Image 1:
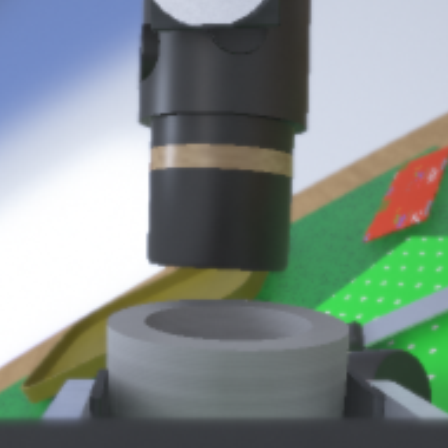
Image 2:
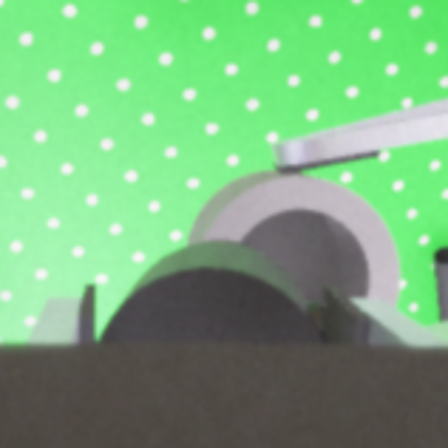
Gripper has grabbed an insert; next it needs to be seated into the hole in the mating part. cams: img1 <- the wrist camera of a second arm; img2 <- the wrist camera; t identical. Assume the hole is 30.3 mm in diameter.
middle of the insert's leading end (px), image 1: [217, 267]
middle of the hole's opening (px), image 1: [228, 321]
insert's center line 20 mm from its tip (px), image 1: [221, 168]
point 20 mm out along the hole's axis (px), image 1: [231, 210]
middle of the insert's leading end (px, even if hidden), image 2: [220, 309]
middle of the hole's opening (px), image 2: [299, 281]
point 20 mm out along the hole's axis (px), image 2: [318, 298]
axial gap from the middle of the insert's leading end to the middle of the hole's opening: 7.1 mm
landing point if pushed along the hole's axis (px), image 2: [216, 303]
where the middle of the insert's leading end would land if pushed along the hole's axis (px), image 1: [216, 302]

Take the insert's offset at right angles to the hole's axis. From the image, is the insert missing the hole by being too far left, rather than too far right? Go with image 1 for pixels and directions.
Yes

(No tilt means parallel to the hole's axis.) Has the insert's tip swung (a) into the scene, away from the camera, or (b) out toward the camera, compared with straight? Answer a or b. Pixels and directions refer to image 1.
b

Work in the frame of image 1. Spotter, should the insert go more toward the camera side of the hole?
Yes

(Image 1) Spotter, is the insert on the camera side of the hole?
No
